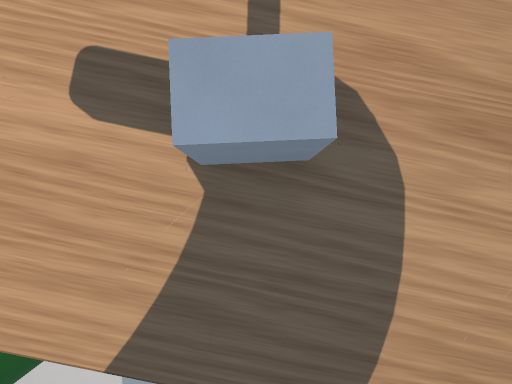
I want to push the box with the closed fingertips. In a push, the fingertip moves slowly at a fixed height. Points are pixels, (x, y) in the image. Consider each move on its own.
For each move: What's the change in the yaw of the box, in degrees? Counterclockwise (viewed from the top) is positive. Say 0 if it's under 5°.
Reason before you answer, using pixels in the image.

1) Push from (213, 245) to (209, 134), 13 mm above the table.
Center of mass: (253, 112)
Looking along the push, its line passes 24 mm left of the center of mass.
Pushing on the left turns it clockwise.
Answer: -21

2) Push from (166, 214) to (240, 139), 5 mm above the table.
Center of mass: (253, 112)
The line of the push goes through the center of mass.
The fingertip meets that side 47° from head-on, so it slides along it, and the force ends up left of the center of mass.
That turns it clockwise.
Answer: -20
